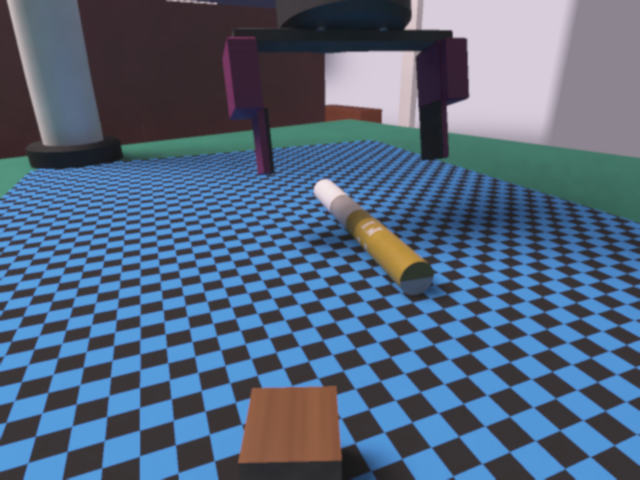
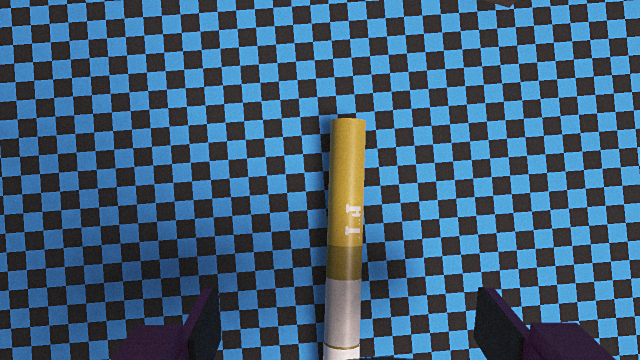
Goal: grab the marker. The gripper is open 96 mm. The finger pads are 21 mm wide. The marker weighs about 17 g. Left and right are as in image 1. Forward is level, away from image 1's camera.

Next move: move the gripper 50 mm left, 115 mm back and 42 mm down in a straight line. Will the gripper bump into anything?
Yes
